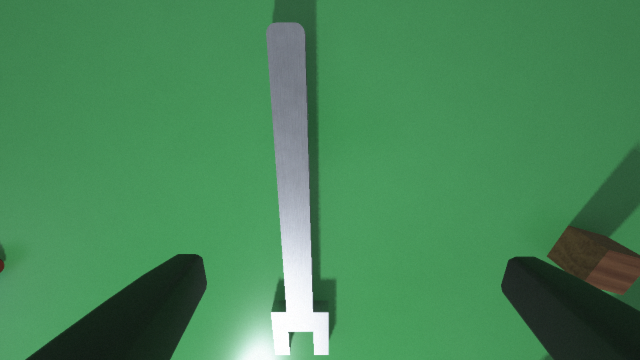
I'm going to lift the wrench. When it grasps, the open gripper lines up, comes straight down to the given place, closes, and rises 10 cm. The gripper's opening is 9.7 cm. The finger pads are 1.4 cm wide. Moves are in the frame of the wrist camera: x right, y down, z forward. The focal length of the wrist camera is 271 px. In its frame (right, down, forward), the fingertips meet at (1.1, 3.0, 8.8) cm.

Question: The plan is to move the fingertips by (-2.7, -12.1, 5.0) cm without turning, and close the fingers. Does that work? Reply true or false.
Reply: false

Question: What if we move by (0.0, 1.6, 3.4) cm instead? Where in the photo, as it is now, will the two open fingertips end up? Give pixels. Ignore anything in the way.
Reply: (236, 281) and (452, 282)

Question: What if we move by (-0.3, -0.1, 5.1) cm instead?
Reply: (242, 236) and (431, 237)
